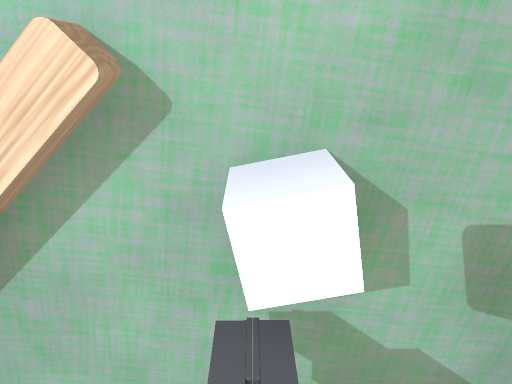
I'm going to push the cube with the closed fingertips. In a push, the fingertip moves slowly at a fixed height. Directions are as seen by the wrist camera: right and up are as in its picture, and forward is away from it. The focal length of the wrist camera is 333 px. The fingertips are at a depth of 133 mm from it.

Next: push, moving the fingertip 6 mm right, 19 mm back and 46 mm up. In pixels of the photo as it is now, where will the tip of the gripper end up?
[269, 219]

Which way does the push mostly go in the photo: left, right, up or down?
up

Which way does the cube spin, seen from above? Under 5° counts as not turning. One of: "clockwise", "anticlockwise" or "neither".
clockwise
